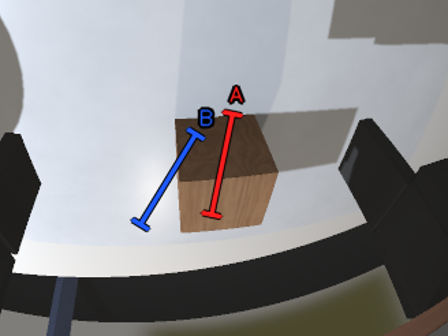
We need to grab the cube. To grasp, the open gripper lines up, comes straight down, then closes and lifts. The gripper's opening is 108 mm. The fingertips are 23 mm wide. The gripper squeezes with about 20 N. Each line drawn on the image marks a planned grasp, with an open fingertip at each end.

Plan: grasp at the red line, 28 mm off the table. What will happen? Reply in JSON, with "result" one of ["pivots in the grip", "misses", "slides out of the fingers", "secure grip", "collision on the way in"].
{"result": "secure grip"}
